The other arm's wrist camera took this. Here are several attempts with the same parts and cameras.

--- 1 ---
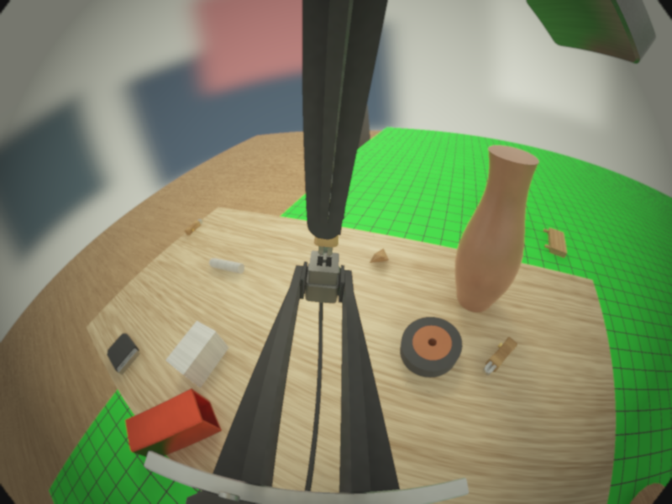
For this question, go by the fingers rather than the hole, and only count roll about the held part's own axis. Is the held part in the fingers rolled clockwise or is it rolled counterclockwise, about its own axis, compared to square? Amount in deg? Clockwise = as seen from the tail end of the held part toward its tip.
6° counterclockwise
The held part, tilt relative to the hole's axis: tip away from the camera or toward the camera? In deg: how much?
0°
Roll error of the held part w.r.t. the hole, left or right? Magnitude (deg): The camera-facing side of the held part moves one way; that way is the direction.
0°
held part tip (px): [325, 252]
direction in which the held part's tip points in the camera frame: [-0.09, 0.75, 0.65]

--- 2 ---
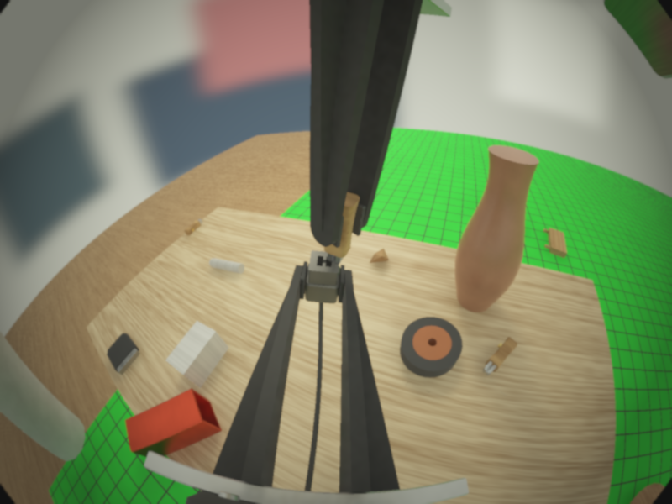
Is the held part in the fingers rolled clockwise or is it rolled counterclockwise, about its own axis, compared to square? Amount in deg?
23° counterclockwise
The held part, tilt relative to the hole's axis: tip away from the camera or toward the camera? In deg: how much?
2° away
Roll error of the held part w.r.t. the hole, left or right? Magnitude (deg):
22° left
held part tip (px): [335, 259]
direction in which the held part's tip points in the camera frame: [-0.09, 0.73, 0.68]

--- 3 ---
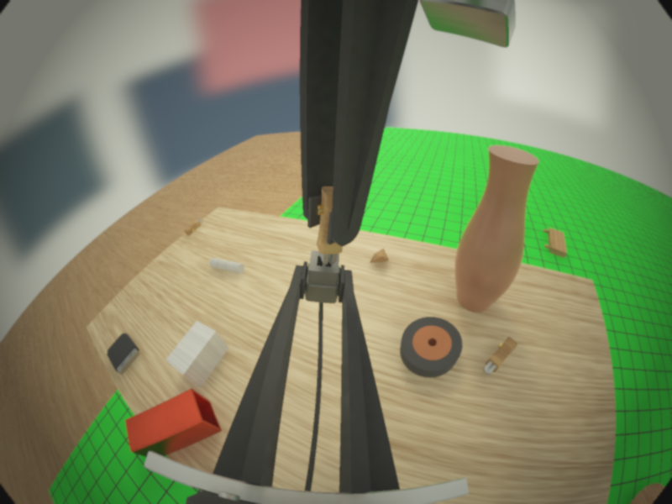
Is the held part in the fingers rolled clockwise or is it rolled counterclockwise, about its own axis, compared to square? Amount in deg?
26° clockwise
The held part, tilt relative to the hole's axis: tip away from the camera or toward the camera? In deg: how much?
8° toward
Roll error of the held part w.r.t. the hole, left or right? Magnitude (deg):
17° right
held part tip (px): [327, 261]
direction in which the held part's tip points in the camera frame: [-0.11, 0.83, 0.54]

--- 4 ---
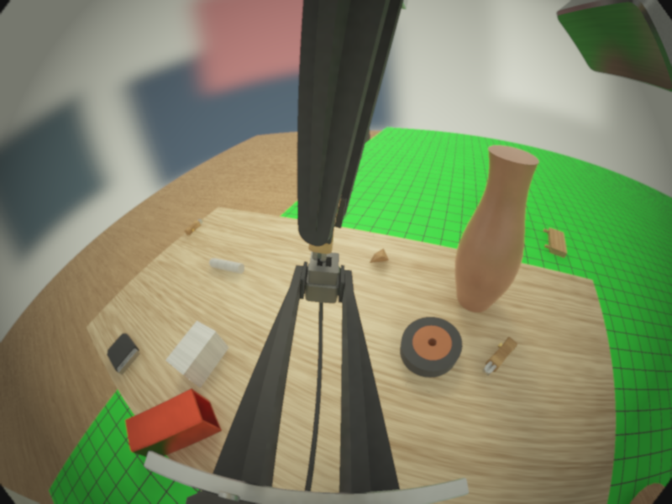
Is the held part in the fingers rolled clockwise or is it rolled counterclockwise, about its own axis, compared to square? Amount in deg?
17° counterclockwise
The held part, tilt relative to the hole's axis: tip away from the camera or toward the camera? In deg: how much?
1° away
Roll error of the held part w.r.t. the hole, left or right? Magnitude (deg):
3° left
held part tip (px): [319, 257]
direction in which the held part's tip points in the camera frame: [-0.13, 0.74, 0.66]

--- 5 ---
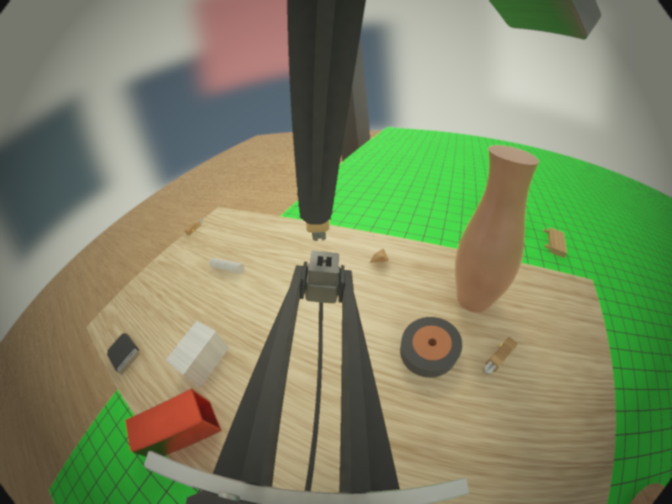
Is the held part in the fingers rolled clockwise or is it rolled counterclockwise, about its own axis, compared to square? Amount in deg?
0°
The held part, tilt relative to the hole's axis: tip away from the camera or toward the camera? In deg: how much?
2° away
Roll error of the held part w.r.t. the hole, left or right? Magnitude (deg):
5° right
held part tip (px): [319, 237]
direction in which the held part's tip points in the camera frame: [0.06, 0.73, 0.68]

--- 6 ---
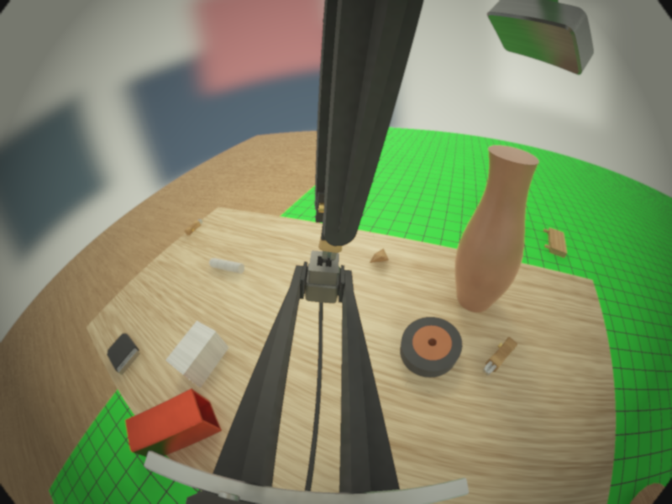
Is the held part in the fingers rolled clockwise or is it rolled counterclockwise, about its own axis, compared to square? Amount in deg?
18° clockwise
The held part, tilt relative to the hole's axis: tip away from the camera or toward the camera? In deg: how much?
0°
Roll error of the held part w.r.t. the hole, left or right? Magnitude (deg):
2° left
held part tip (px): [328, 257]
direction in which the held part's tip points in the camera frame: [-0.13, 0.75, 0.64]

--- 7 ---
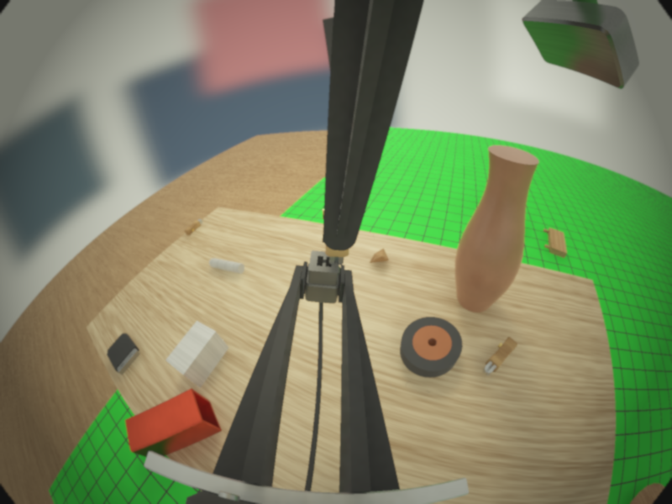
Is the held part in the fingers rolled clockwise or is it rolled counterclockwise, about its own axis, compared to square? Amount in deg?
0°
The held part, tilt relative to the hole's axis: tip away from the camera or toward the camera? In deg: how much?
0°
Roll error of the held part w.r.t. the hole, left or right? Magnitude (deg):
2° right
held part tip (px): [336, 261]
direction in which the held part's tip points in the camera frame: [-0.05, 0.76, 0.65]

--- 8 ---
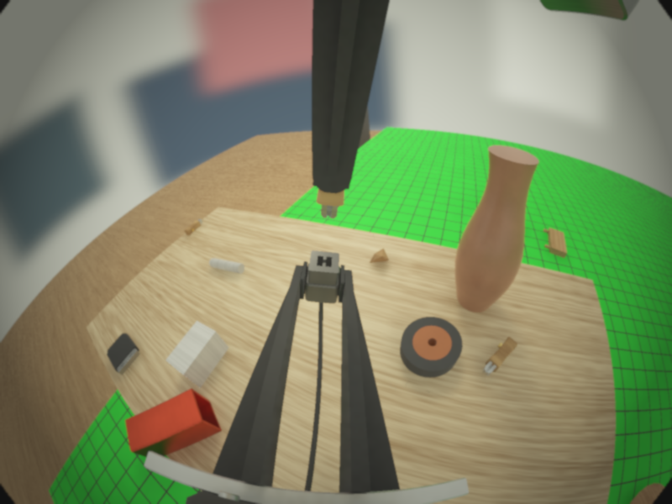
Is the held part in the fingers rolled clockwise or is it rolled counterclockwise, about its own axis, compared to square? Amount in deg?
0°
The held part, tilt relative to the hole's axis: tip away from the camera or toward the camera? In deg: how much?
0°
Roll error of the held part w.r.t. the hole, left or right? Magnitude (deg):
0°
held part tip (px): [328, 215]
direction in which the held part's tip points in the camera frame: [-0.09, 0.75, 0.65]
